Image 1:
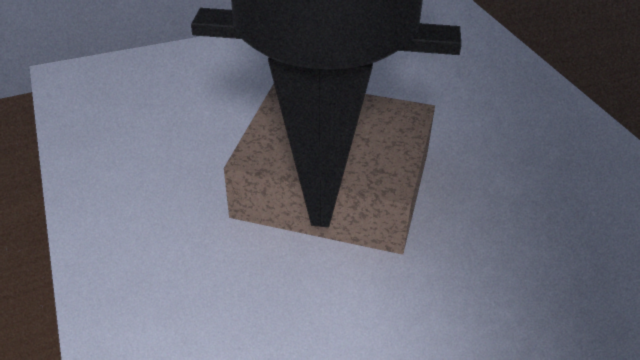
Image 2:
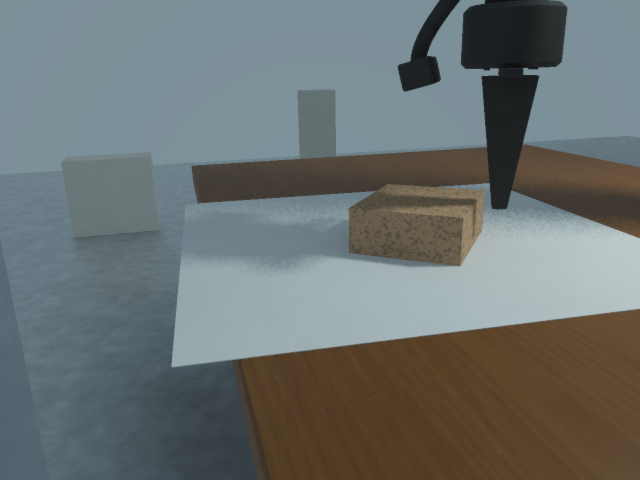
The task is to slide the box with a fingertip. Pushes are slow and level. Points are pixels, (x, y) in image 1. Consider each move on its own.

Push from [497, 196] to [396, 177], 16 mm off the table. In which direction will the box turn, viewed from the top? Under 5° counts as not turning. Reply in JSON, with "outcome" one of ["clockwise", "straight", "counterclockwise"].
{"outcome": "straight"}

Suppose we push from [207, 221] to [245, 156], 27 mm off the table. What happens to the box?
It slides, and turns clockwise by about 20° (seen from above).

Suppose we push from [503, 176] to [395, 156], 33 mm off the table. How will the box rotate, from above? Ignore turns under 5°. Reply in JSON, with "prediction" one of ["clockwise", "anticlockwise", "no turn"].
{"prediction": "no turn"}

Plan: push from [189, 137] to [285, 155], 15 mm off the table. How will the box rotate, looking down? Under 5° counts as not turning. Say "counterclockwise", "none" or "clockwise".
none

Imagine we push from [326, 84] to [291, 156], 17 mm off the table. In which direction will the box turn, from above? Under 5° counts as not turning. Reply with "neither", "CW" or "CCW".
CCW

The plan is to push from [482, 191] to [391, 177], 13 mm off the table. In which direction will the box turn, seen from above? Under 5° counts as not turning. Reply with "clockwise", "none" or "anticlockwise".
none

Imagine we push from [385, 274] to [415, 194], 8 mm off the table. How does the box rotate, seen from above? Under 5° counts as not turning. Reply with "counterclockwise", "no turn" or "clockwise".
counterclockwise

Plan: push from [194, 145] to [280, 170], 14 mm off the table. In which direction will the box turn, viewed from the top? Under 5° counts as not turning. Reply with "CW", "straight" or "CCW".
CCW

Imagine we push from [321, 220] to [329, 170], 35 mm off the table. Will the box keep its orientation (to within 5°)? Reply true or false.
true
